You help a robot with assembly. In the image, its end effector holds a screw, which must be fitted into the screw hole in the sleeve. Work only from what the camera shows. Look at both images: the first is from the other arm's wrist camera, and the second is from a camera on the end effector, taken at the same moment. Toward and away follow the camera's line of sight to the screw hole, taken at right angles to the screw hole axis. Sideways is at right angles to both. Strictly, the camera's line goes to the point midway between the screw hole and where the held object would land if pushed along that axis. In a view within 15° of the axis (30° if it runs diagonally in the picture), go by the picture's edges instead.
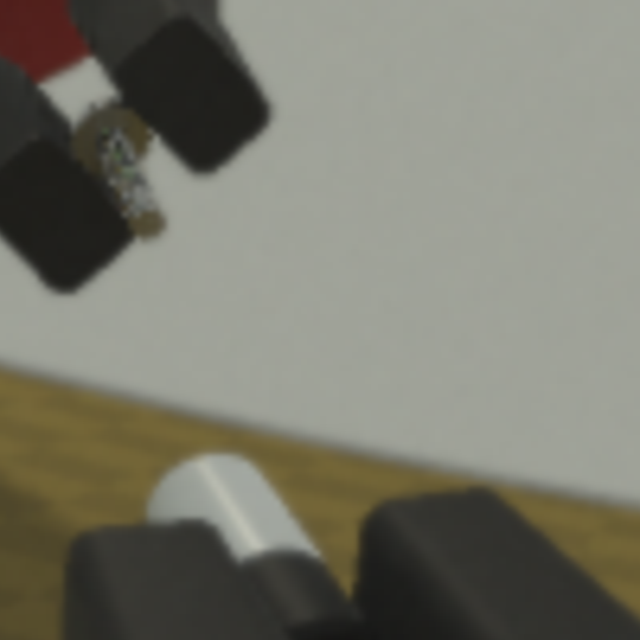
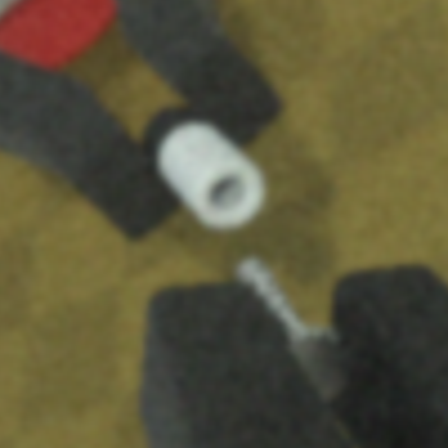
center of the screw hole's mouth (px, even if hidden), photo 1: (206, 508)
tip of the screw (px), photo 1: (148, 225)
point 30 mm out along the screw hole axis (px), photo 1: (104, 346)
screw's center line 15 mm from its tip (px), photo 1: (119, 158)
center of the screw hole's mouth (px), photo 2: (230, 195)
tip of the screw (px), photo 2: (251, 273)
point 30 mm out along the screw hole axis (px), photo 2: (329, 296)
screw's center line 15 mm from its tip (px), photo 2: (291, 341)
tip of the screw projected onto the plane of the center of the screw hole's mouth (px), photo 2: (157, 164)
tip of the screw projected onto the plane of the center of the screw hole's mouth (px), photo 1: (269, 376)

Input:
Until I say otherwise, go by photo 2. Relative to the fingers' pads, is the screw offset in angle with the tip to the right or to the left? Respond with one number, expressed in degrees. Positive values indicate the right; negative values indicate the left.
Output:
3

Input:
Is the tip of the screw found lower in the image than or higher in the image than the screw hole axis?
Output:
higher

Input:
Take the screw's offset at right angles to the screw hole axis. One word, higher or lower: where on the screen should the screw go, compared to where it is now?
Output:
lower

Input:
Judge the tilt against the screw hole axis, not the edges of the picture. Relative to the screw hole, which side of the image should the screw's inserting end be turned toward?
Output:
Left

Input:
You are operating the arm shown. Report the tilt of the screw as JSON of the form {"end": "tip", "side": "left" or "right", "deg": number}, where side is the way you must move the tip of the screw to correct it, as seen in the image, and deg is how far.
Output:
{"end": "tip", "side": "left", "deg": 6}
